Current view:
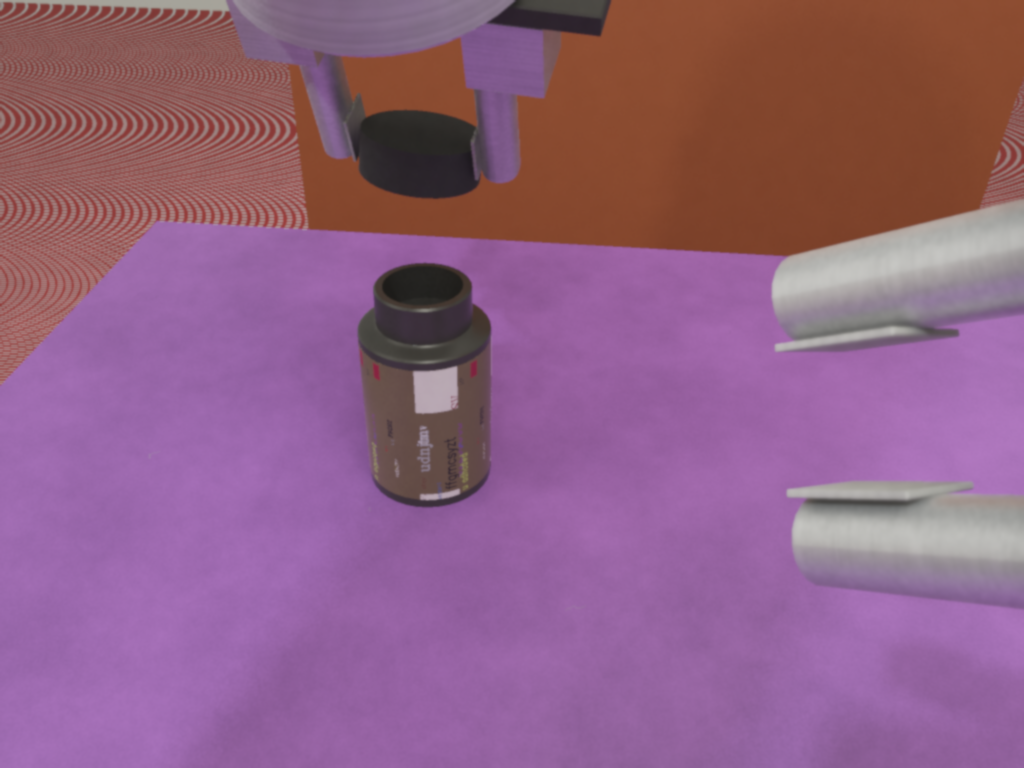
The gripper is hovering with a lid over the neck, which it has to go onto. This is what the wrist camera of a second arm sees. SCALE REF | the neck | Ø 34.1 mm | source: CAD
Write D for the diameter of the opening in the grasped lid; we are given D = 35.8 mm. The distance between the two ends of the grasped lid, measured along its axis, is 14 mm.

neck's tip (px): x=422, y=284
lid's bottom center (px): x=419, y=173
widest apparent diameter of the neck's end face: 95 px
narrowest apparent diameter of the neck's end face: 46 px
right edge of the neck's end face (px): x=470, y=283
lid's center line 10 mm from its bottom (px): x=422, y=143
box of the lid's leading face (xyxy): [358, 150, 479, 199]
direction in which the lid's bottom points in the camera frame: [-0.13, 0.82, 0.56]
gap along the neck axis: 39.7 mm
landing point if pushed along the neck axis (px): x=424, y=283
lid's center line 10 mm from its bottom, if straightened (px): x=418, y=143

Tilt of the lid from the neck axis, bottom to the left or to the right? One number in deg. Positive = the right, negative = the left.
-6.8

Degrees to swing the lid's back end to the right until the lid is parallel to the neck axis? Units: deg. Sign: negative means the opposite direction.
-6.8

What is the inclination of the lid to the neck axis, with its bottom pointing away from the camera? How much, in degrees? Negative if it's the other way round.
0.0

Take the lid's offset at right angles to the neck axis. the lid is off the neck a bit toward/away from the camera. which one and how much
away, 1.3 mm

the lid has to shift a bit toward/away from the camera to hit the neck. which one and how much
toward, 1.3 mm
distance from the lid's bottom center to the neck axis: 1.4 mm
